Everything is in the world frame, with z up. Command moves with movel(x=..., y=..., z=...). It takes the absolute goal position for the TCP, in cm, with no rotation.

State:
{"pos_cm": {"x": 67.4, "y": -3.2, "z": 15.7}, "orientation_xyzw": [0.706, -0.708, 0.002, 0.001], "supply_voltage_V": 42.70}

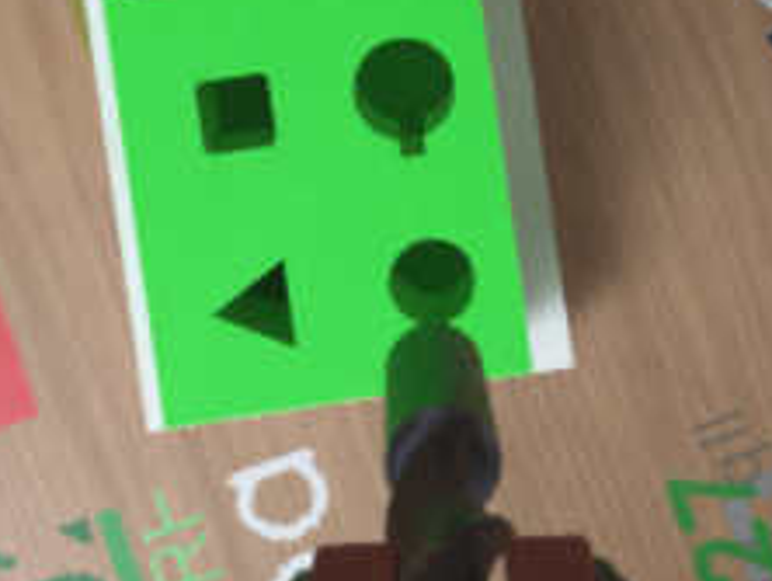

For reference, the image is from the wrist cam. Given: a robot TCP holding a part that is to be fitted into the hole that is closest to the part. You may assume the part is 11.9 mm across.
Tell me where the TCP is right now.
{"x": 67.4, "y": -3.2, "z": 15.7}
